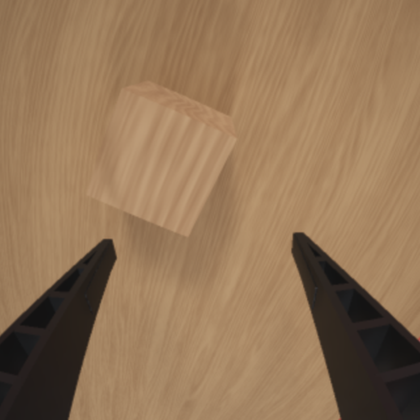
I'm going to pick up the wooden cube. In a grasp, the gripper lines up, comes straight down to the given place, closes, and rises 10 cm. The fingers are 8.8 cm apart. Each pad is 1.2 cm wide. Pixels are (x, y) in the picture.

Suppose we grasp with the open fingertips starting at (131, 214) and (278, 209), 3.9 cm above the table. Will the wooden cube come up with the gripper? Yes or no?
No
